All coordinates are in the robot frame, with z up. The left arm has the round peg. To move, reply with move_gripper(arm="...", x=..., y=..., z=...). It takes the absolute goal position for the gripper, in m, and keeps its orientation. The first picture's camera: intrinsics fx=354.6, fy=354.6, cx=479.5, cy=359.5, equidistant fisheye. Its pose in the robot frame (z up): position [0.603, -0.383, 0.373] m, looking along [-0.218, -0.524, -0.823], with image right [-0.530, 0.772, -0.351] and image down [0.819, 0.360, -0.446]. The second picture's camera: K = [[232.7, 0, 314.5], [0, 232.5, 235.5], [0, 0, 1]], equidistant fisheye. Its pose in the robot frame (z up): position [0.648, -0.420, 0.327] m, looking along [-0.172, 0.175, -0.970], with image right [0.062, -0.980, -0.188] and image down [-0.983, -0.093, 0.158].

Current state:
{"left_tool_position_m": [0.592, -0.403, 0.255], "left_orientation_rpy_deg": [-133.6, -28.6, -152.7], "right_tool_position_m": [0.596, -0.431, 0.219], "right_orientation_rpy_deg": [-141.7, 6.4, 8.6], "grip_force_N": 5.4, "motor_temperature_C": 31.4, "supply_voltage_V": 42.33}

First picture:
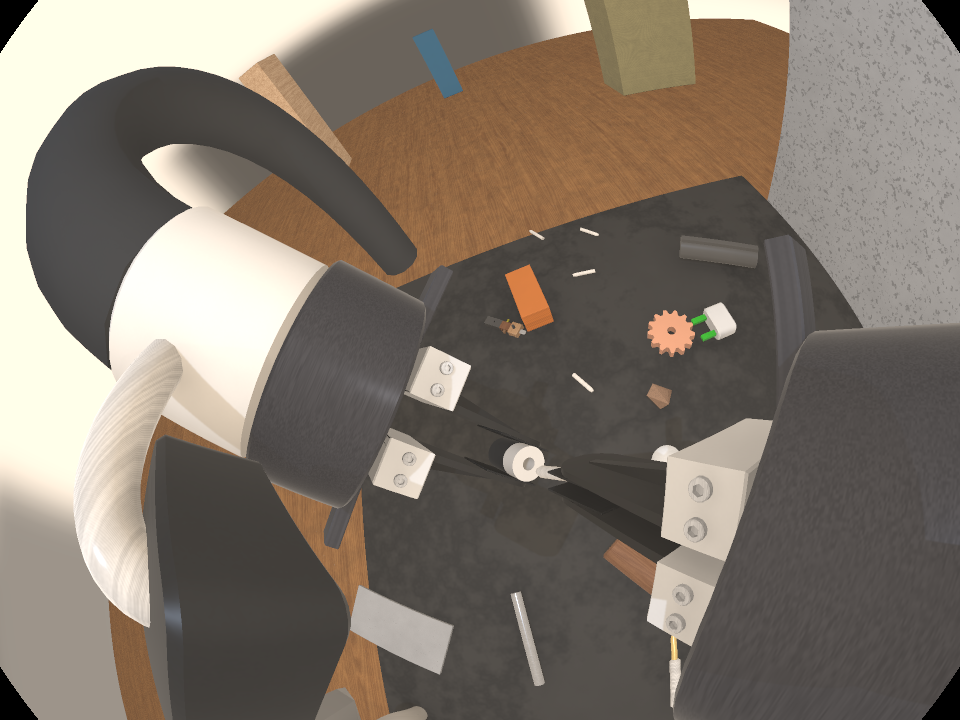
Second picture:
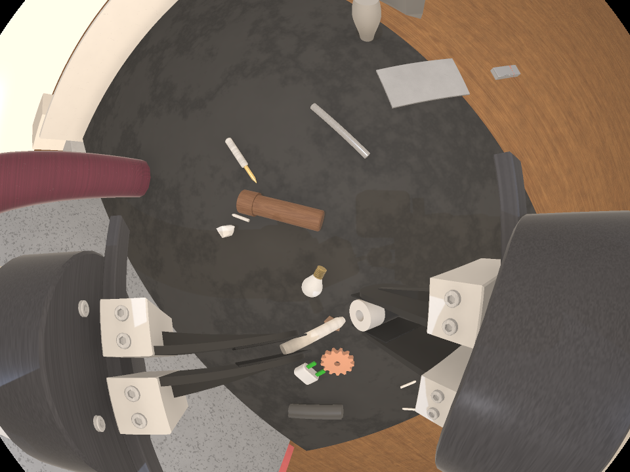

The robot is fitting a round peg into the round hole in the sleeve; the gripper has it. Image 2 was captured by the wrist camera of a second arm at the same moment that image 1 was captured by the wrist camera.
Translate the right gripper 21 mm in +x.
move_gripper(arm="right", x=0.617, y=-0.431, z=0.219)
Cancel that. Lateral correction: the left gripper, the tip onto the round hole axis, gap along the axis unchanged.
move_gripper(arm="left", x=0.591, y=-0.403, z=0.255)
